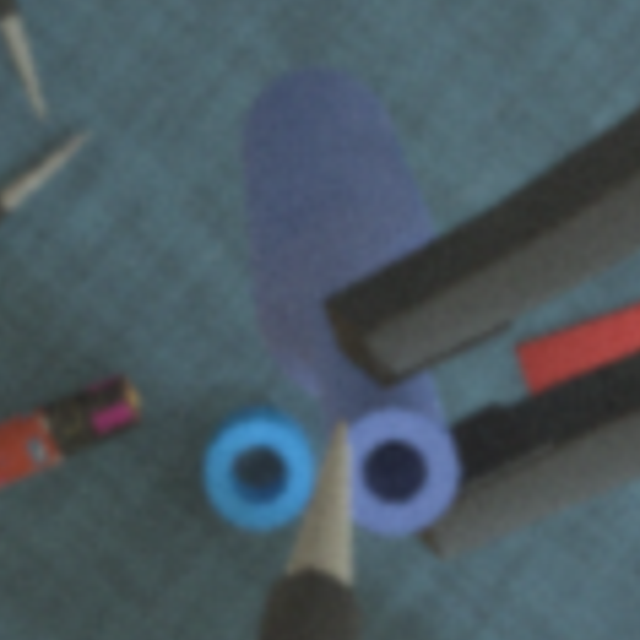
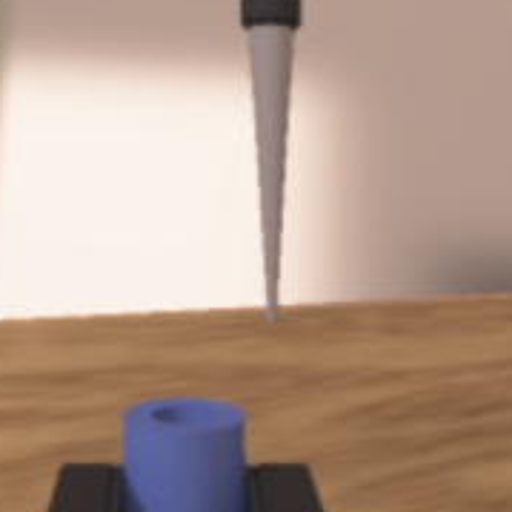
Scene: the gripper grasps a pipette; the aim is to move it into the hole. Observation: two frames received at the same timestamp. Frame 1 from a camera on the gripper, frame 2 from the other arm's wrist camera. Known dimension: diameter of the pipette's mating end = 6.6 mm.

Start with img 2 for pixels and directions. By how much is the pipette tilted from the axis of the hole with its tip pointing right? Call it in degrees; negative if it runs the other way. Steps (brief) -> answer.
Tip at (272, 320)
30 mm back along its center line: (271, 83)
If it were straight, that would be at (264, 78)
The difference has a component of 7.5 px right
At about 7.23 px/mm, that's 7.5 / 7.23 = 1.0 mm
Its back end leans asin(1.0 / 30) = 2° that way, so its tip points left
Answer: -2

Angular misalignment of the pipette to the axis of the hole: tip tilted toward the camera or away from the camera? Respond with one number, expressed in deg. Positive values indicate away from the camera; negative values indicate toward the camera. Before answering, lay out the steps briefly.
If it were straight, the pipette would be seen about 80° from end-on
It's seen about 89° from end-on
Its back end leans 89 - 80 = 9° away from the camera, so its tip points toward the camera
Answer: -9

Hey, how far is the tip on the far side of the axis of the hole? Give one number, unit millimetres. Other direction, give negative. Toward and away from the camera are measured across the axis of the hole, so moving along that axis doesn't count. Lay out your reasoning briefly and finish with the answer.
Img 2: tip at (272, 320), hole at (183, 414)
Img 1: tip at (342, 426), hole at (394, 472)
Let g be the gap along the axis, d the offset away from img 2's camera, and s the offset to the right in img 2
s ≈ 11.1 mm
In img 2 it looks 10.3 mm out along the axis: 0.97 g + 0.24 d - 0.01 s = 10.3
In img 1 it looks -4.5 mm across the axis (right is positive): -1.0 d - 0.03 s = -4.5
Solving: g = 9.7 mm, d = 4.2 mm
Answer: 4.2
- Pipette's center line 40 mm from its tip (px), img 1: (310, 626)
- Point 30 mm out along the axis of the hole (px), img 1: (427, 612)
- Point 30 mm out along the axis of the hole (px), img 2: (182, 153)
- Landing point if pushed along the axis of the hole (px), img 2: (274, 406)
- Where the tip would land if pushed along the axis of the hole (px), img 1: (335, 390)
